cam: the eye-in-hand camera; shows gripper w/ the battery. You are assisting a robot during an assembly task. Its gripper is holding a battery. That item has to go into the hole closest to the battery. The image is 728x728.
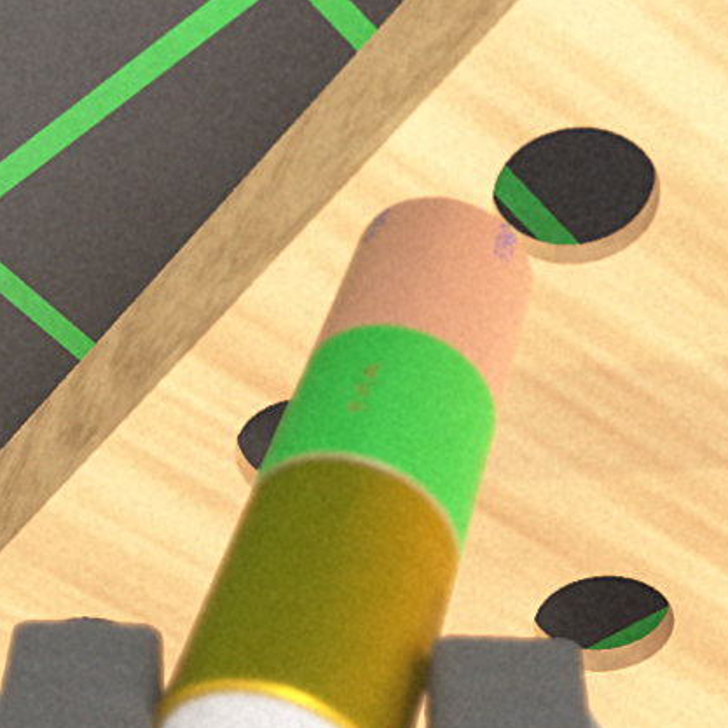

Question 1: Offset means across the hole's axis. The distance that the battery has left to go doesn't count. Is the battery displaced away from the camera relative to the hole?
No
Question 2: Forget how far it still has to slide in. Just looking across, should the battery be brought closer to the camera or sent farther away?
farther away
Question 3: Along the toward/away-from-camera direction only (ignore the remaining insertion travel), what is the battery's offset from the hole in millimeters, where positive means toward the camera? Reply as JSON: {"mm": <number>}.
{"mm": 6}
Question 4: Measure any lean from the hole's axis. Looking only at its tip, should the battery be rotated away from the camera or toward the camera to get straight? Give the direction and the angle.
Toward the camera, 3.7°
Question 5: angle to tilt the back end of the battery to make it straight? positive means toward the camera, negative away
-3.7°
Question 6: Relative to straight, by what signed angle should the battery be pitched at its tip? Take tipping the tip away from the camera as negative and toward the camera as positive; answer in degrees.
+3.7°
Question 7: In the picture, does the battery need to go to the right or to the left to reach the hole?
It needs to go to the right.
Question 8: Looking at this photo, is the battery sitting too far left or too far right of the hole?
It's sitting too far left.
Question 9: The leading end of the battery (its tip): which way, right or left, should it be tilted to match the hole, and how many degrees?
Left, 13.5°
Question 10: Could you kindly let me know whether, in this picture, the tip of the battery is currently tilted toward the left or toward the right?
The tip is tilted toward the right.
